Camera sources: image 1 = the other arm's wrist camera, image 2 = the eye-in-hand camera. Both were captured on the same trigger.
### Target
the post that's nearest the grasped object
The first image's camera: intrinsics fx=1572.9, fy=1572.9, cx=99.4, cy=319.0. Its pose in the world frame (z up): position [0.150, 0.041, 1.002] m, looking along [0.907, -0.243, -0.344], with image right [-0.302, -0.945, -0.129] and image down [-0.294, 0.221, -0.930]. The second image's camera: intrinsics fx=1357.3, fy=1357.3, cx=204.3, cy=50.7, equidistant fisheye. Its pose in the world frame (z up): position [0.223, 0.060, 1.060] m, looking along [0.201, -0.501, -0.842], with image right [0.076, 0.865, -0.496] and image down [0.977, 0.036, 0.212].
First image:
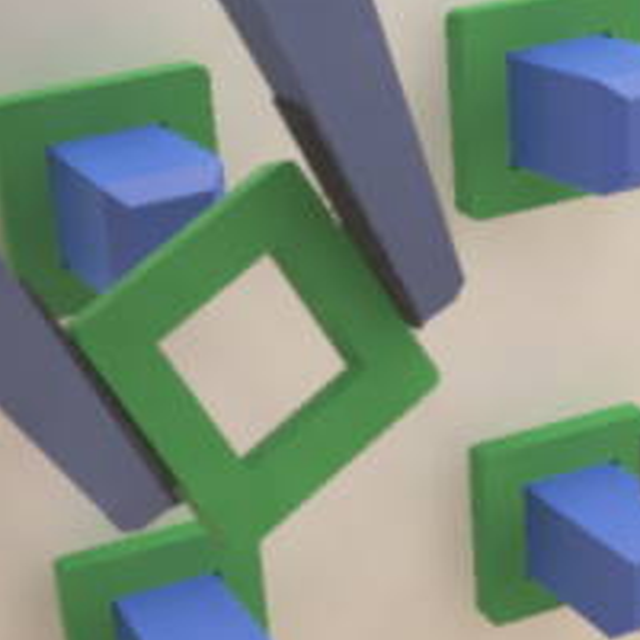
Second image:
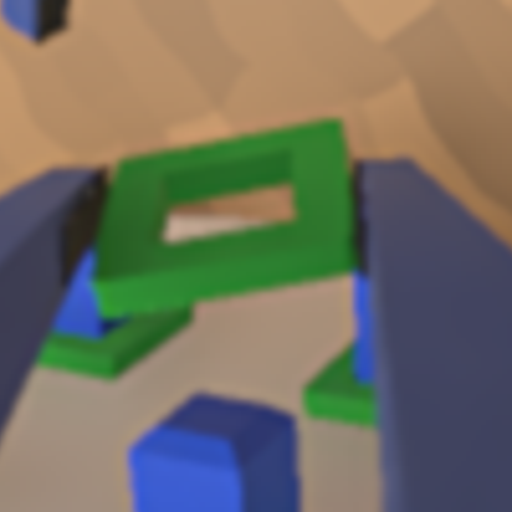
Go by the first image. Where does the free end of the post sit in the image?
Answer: (176, 240)
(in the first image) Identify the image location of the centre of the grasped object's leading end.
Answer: (245, 354)
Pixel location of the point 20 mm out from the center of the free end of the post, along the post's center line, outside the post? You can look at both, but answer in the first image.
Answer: (260, 300)
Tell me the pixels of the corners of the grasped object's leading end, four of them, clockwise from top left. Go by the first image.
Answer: (56, 330), (271, 156), (421, 375), (220, 551)
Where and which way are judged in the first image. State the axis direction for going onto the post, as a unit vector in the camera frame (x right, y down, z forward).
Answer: [-0.30, -0.29, 0.91]
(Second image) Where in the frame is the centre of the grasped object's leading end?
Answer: (233, 230)
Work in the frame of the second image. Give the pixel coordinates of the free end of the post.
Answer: (211, 414)
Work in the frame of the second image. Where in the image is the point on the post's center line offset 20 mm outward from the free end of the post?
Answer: (195, 224)
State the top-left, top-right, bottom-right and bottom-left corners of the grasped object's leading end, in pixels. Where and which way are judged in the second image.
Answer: (127, 191), (350, 149), (361, 276), (99, 321)
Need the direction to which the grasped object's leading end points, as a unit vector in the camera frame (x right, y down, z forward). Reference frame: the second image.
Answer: [0.24, 0.89, 0.38]
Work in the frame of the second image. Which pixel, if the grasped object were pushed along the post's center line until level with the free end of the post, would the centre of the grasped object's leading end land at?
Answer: (245, 393)
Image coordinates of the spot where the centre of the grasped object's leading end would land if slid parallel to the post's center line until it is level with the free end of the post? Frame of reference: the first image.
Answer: (174, 296)
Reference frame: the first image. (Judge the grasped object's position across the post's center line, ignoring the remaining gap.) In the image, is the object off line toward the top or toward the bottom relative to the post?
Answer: Toward the bottom
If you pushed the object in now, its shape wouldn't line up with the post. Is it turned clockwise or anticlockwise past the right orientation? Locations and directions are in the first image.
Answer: It's turned anticlockwise past it.
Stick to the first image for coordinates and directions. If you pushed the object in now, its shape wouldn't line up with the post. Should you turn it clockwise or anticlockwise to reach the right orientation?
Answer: Turn it clockwise.
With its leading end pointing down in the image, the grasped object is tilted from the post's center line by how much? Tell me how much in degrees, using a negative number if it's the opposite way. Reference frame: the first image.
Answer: 15
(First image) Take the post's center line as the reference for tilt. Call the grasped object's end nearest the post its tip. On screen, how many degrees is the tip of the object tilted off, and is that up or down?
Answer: 15°, down
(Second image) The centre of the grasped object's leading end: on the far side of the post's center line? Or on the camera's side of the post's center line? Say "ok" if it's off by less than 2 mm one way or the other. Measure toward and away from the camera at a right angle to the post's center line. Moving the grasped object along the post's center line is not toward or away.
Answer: far side
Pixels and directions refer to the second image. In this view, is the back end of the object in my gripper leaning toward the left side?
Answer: Yes
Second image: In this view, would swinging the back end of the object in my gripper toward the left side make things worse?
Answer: Yes
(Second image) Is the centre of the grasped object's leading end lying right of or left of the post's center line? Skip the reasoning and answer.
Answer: right
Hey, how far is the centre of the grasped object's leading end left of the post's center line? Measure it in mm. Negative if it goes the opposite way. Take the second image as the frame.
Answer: -3.5
